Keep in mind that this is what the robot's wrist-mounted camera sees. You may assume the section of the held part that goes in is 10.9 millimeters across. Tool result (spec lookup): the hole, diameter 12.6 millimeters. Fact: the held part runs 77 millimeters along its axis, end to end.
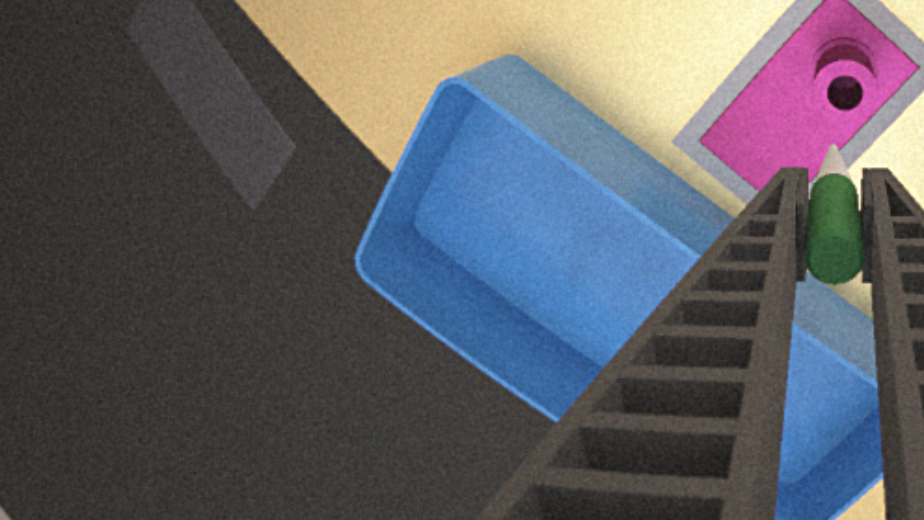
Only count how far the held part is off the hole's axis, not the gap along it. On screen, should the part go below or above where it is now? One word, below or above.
above
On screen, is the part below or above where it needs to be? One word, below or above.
below
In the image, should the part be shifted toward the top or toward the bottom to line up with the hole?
Toward the top
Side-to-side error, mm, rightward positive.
-3.7 mm
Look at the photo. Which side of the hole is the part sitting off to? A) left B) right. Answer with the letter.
A
